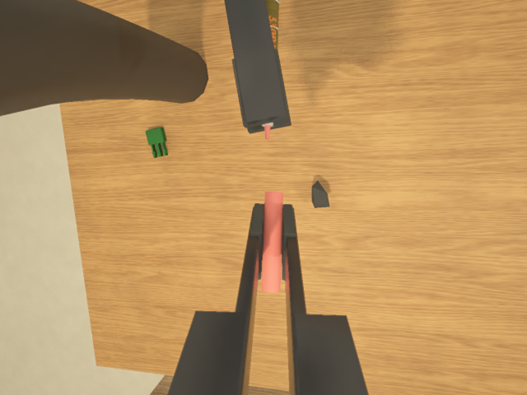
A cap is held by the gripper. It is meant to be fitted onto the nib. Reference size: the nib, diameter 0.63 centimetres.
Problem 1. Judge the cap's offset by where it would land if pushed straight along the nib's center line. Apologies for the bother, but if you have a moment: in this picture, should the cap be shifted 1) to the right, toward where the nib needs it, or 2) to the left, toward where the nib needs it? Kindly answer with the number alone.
2
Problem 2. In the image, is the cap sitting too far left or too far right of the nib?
Right
